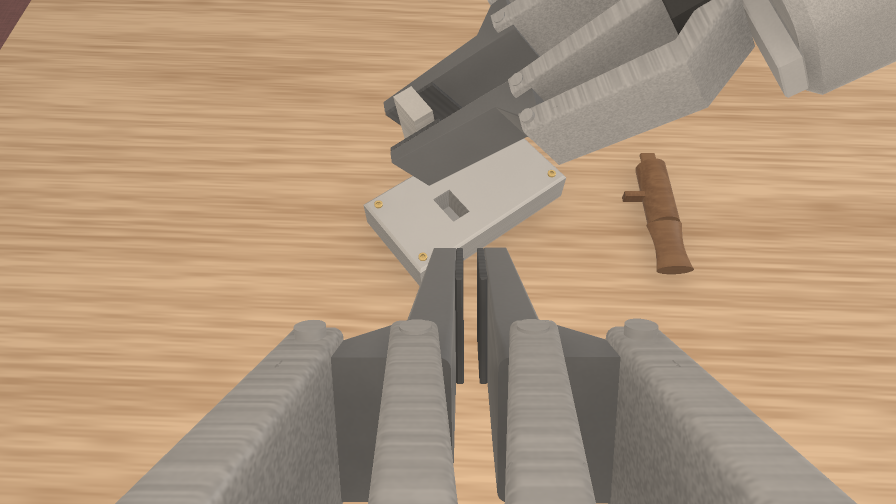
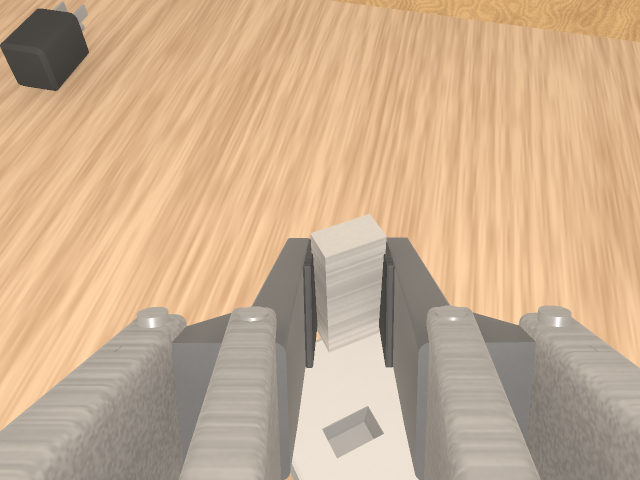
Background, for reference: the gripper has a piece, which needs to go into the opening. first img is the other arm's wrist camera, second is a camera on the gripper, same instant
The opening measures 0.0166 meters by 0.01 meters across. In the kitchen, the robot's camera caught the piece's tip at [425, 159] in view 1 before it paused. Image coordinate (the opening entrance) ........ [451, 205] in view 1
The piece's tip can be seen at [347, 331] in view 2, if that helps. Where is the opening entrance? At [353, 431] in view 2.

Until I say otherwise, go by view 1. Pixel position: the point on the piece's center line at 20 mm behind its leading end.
[418, 130]
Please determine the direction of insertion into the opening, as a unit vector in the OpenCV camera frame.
[0.00, 0.50, 0.86]
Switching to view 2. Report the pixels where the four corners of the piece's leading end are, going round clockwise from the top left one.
[316, 329], [365, 310], [379, 332], [329, 352]
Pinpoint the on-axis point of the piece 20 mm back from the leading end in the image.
[348, 281]
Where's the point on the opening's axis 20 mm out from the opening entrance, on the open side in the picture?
[357, 406]
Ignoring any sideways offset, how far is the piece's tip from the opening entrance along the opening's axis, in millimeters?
42 mm
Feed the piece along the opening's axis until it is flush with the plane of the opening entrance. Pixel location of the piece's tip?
[340, 394]
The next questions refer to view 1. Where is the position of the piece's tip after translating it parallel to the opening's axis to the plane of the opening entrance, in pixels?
[428, 215]
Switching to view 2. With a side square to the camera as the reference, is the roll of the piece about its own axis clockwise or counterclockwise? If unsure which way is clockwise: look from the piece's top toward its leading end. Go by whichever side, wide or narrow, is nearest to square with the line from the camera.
Counterclockwise
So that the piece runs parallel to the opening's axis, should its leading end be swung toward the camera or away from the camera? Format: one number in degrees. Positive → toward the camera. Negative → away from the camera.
-6
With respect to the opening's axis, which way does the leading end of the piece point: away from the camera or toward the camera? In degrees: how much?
6° toward
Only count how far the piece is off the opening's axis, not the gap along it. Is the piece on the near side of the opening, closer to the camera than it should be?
No
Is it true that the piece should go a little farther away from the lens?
No
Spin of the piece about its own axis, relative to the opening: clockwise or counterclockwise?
Clockwise
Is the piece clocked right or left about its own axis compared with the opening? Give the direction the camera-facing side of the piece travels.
Left
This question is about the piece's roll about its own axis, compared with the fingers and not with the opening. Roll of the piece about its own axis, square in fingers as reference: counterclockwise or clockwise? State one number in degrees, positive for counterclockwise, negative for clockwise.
25
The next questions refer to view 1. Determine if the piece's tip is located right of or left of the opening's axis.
Left
